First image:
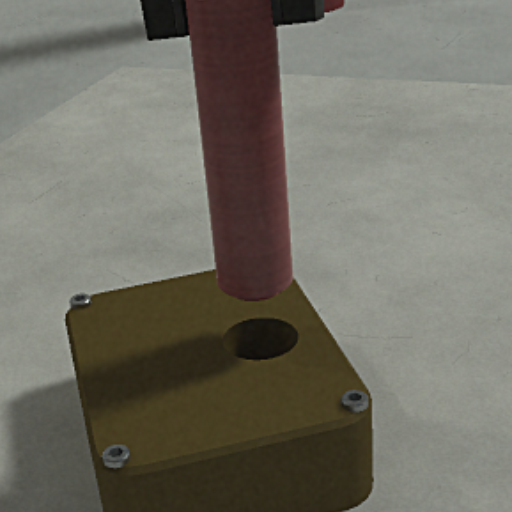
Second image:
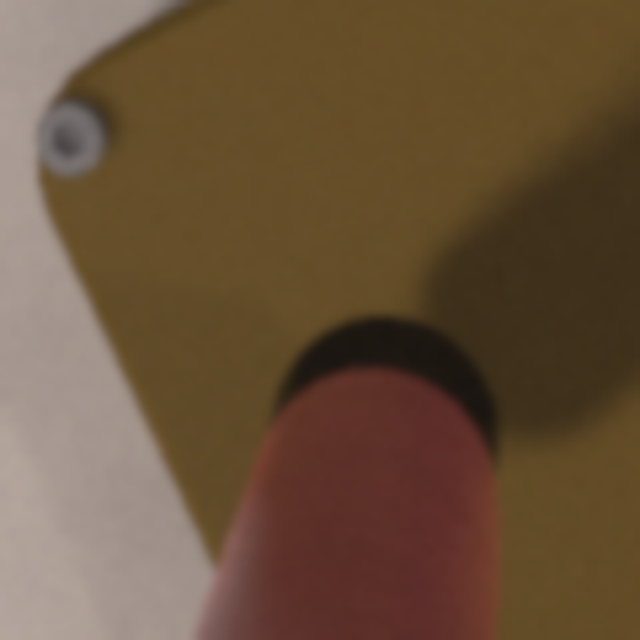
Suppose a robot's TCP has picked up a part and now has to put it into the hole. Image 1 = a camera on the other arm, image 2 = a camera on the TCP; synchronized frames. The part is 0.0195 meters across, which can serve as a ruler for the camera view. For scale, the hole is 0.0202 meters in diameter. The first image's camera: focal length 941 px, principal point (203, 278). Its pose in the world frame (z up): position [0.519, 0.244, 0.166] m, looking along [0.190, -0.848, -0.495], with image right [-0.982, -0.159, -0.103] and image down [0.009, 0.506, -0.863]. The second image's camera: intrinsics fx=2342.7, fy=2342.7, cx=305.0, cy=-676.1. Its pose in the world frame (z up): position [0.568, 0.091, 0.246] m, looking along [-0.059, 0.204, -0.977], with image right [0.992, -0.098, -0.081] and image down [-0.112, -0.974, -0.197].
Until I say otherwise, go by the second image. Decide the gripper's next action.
It's lined up and straight, so guide it straight in.
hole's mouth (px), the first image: (260, 338)
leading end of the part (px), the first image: (255, 285)
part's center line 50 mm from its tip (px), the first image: (239, 98)
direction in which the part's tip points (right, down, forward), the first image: [0.10, 0.86, 0.50]
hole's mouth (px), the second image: (384, 437)
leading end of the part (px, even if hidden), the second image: (375, 492)
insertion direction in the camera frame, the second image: [0.08, 0.20, 0.98]
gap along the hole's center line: 16 mm
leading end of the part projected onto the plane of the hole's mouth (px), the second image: (385, 438)
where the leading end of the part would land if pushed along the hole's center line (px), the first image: (260, 338)
